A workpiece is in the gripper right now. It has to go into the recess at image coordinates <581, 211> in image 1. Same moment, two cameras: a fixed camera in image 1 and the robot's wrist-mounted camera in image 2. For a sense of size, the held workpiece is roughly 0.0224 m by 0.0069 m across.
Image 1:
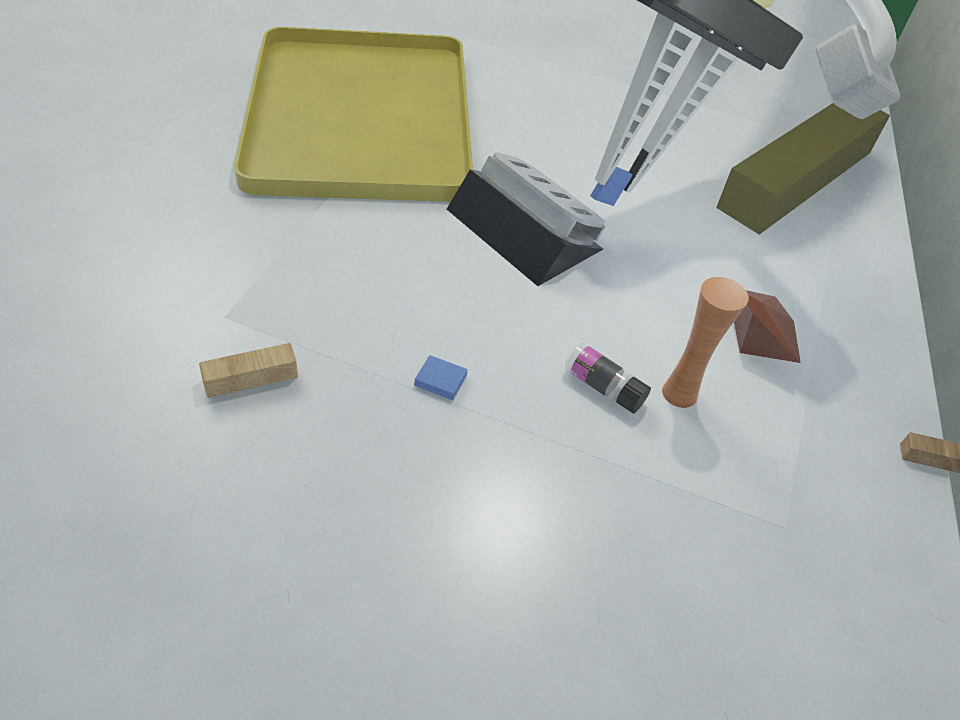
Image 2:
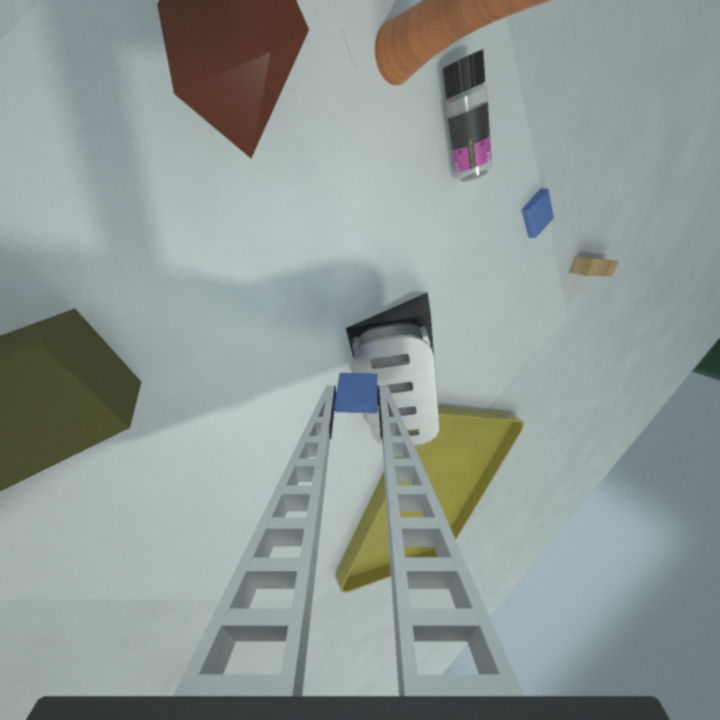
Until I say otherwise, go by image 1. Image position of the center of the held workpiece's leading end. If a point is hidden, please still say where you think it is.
x=601, y=201
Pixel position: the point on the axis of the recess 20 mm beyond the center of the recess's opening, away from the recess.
x=596, y=186
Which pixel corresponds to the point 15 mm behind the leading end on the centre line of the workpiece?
x=613, y=182
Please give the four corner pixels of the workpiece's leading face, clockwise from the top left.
x=589, y=195, x=608, y=201, x=614, y=206, x=595, y=200
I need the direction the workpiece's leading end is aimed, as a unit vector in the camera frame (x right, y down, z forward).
[-0.47, 0.79, 0.41]
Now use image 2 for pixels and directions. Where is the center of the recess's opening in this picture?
x=390, y=361
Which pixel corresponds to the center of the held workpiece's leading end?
x=358, y=377
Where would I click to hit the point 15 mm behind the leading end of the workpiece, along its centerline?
x=357, y=394
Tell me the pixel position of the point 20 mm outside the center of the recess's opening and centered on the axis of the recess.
x=391, y=382
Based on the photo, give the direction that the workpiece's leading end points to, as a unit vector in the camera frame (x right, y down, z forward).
[0.04, -0.56, 0.83]
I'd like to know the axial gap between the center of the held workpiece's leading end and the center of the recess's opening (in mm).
10.1
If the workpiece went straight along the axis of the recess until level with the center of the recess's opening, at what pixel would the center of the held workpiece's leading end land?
x=359, y=367
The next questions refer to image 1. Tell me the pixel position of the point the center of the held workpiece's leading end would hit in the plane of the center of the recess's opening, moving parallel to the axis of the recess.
x=594, y=213
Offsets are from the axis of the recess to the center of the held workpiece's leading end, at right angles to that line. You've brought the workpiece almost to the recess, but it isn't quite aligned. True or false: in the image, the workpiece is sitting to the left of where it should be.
False
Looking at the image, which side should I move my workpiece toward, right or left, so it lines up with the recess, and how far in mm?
Left, 8.3 mm
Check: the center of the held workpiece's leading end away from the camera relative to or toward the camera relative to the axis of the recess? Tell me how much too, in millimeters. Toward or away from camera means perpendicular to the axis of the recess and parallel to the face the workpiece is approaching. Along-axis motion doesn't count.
17.5 mm away
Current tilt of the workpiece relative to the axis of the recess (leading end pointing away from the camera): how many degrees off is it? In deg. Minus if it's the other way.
0.0
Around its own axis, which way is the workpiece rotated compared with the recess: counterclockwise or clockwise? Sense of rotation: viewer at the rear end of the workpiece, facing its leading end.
clockwise
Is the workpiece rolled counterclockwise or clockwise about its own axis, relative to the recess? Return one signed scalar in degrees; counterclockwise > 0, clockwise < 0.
-11.4
